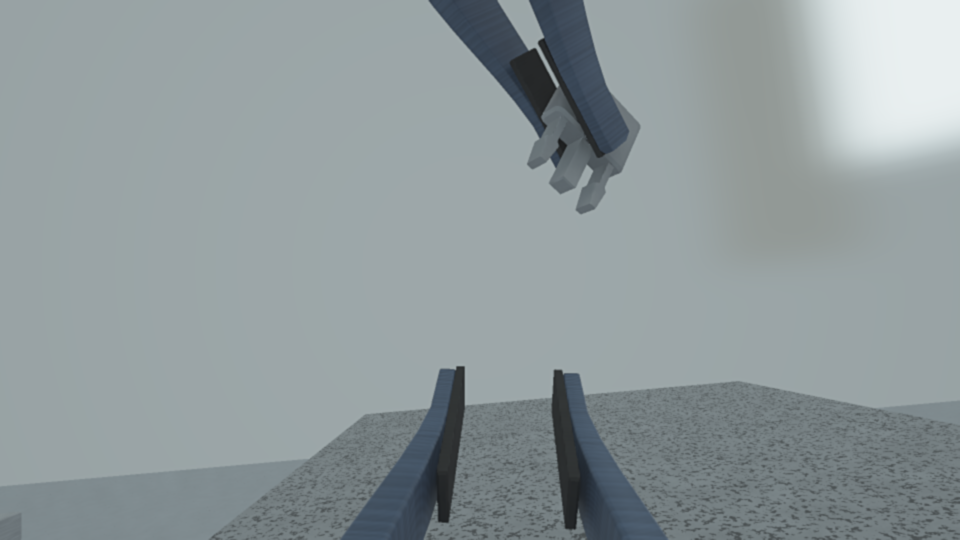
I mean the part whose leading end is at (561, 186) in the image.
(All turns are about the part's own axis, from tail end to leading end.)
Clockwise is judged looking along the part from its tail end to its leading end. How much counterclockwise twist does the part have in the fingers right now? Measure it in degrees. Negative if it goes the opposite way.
-4

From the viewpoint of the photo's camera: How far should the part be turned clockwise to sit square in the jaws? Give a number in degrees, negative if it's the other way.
4
